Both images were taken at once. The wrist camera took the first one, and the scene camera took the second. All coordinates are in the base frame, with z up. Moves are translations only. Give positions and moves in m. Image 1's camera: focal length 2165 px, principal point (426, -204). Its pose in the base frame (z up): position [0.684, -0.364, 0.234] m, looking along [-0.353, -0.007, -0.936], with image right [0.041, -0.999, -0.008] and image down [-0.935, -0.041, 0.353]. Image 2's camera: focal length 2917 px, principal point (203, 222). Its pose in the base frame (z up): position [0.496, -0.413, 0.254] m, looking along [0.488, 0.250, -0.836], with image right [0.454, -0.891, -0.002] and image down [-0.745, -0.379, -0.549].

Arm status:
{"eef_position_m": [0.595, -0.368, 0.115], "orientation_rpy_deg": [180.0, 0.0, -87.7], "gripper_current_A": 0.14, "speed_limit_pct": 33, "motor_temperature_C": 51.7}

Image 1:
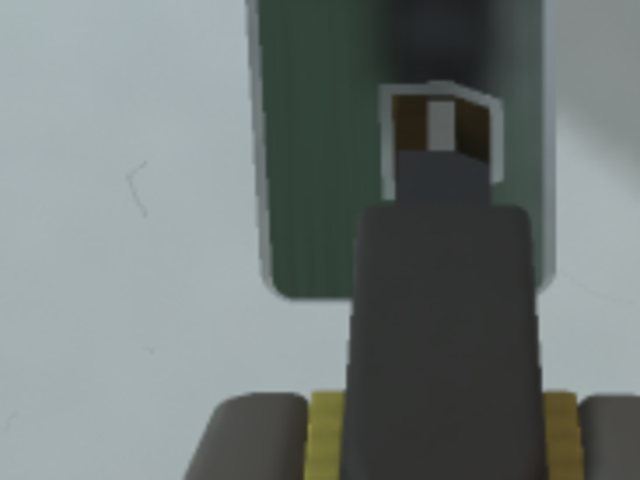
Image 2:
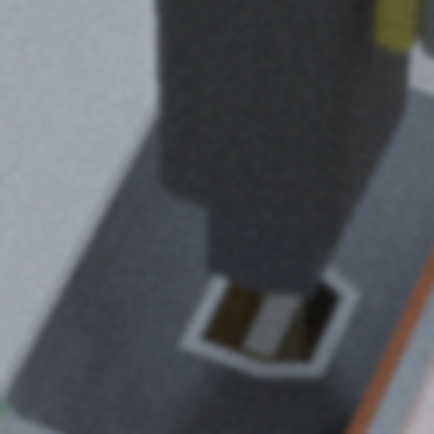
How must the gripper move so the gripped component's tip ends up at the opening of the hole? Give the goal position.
[0.595, -0.368, 0.107]
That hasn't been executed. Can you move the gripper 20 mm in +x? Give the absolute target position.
[0.615, -0.368, 0.115]
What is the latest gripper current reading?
0.14 A
